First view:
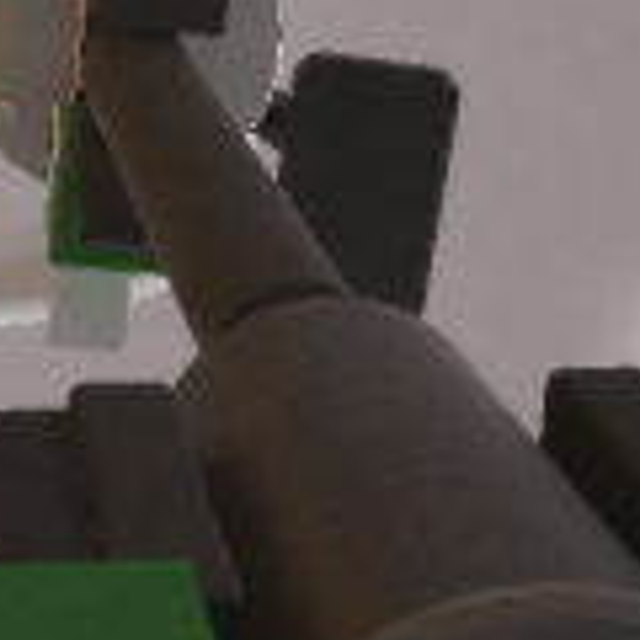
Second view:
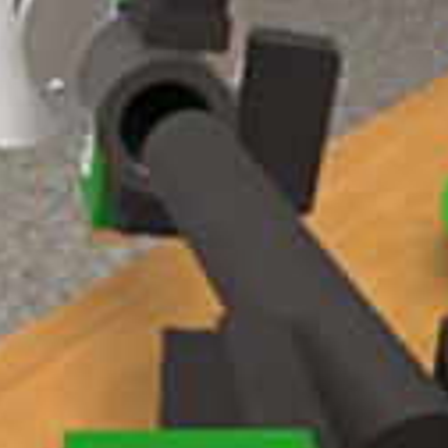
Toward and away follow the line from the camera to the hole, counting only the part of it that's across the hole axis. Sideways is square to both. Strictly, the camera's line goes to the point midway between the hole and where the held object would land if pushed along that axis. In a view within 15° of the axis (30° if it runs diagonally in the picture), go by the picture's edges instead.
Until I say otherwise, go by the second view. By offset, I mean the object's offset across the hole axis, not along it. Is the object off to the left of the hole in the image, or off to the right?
It's off to the right.
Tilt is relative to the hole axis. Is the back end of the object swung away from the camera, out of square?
Yes
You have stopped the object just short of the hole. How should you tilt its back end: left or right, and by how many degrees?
Left, 4°
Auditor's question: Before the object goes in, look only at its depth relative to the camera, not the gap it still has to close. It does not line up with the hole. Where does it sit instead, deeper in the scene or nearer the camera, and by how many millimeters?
Nearer the camera, 2 mm
